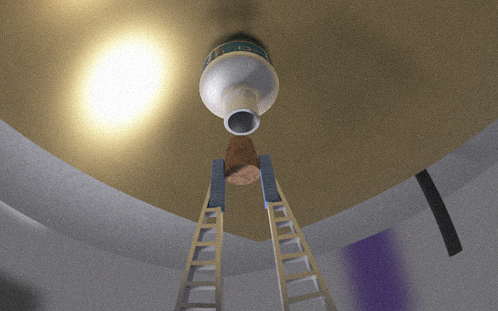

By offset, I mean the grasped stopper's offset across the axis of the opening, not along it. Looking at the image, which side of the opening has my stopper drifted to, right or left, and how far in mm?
Left, 2.4 mm
